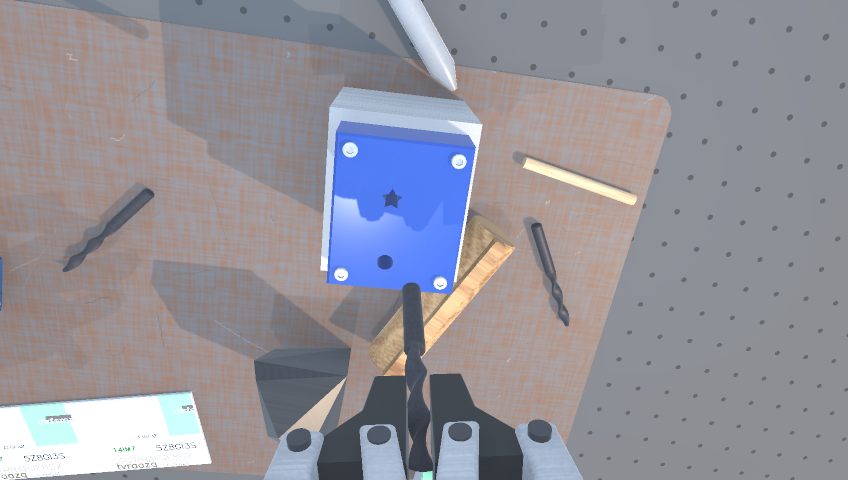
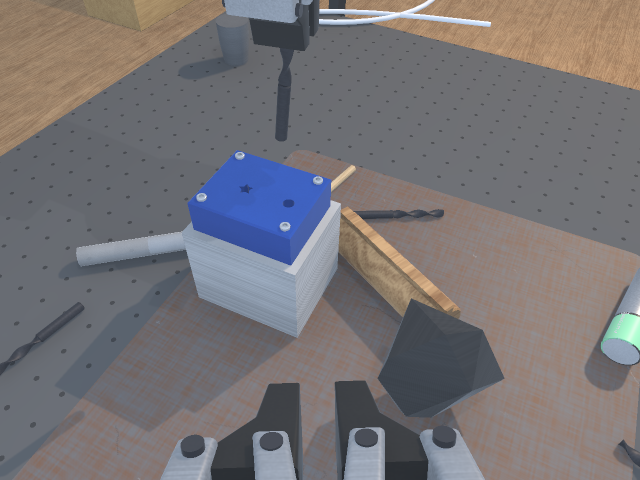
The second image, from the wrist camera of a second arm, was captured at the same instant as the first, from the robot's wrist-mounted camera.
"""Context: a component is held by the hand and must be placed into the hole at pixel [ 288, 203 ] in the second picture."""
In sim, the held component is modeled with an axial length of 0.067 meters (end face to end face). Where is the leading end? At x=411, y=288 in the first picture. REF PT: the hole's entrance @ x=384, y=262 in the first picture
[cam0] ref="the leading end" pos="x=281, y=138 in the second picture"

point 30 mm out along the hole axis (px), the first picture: x=383, y=301
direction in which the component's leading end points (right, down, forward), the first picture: [-0.05, -0.48, 0.88]
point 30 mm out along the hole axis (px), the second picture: x=286, y=157
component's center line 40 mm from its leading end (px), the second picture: x=285, y=63
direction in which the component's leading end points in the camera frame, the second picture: [-0.11, 0.65, 0.75]
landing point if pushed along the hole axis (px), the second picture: x=283, y=189
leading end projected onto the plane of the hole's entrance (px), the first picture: x=408, y=247
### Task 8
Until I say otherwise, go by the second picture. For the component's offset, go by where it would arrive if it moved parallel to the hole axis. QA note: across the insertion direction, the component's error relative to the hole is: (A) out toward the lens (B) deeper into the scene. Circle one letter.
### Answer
B
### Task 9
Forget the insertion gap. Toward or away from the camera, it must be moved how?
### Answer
Toward the camera
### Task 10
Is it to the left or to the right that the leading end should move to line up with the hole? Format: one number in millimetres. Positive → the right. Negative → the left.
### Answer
2.2
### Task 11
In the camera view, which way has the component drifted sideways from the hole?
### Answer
To the left
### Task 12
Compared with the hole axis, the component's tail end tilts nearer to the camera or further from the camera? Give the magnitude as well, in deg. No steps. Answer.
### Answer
nearer, 2°
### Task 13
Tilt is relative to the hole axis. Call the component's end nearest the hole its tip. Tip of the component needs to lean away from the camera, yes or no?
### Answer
No
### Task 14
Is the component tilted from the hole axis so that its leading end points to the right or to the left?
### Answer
left
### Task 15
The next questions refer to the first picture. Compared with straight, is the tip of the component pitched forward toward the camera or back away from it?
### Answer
The tip is pitched forward toward the camera.
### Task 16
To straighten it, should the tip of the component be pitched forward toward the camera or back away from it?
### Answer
The tip should be pitched back away from the camera.
